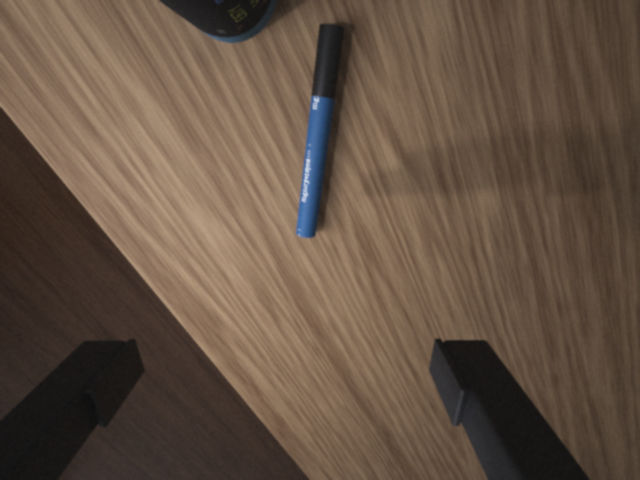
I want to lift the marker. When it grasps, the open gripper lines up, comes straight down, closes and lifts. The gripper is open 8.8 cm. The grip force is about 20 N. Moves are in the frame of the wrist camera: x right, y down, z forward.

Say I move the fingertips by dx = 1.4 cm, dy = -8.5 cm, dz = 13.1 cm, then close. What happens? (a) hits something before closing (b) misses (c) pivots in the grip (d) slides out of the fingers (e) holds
e

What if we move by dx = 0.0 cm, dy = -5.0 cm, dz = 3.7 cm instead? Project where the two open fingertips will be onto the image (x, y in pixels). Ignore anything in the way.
(193, 204) and (398, 204)

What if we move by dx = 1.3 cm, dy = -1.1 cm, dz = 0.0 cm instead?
(184, 319) and (475, 318)
